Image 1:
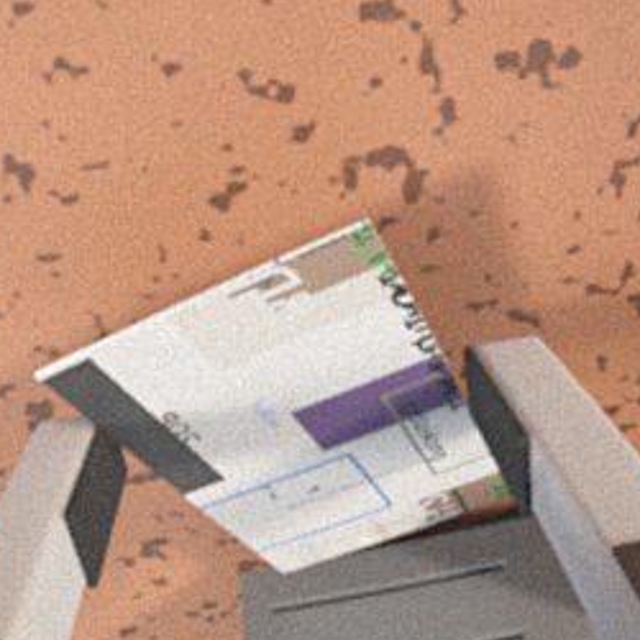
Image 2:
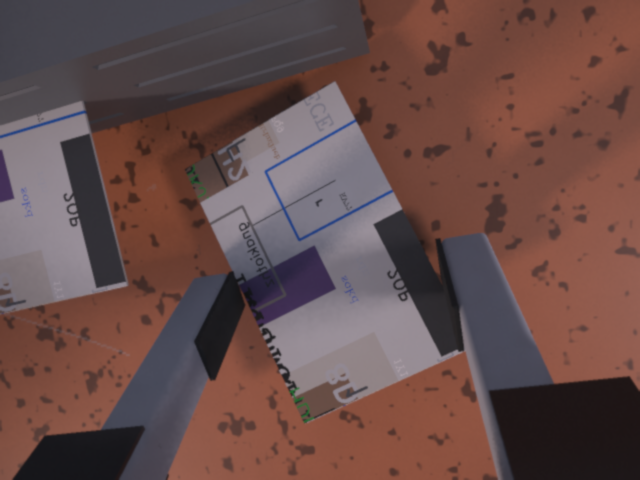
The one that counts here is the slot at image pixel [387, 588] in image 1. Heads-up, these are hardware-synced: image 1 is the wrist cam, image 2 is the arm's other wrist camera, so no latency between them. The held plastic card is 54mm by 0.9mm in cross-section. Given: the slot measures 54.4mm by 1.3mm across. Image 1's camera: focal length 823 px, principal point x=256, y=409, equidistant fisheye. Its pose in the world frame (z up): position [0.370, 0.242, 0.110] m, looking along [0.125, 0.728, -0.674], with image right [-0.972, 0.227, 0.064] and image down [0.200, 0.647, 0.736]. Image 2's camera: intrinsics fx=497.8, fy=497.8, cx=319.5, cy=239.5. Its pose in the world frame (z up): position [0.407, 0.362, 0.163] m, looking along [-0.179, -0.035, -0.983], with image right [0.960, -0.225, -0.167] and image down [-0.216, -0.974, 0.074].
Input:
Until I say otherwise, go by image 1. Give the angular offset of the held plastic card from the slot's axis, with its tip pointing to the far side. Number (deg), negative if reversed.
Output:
7

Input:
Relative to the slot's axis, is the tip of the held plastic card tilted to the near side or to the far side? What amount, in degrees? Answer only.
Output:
7° to the far side

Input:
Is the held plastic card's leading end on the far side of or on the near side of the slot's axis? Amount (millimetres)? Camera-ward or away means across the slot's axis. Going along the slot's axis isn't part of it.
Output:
5.2 mm to the far side

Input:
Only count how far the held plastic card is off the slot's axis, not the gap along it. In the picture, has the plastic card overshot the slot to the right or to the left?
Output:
It has overshot to the right.

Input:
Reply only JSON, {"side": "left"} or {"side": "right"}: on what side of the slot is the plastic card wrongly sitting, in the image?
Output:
{"side": "right"}

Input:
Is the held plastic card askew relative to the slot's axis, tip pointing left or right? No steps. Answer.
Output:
right
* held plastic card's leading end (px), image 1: x=394, y=534
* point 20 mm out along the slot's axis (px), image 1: x=378, y=543
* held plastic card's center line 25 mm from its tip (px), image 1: x=352, y=487
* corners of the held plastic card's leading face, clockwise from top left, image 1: x=288, y=568, x=505, y=493, x=506, y=497, x=289, y=571
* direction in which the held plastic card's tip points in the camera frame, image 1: [0.46, 0.49, 0.74]
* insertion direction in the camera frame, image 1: [0.23, 0.65, 0.73]
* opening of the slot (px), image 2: x=253, y=74
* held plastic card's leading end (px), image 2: x=257, y=126
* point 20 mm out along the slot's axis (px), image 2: x=269, y=141
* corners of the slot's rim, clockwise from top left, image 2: x=171, y=98, x=339, y=48, x=340, y=50, x=173, y=98
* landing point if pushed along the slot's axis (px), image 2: x=247, y=82
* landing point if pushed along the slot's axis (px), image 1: x=399, y=565
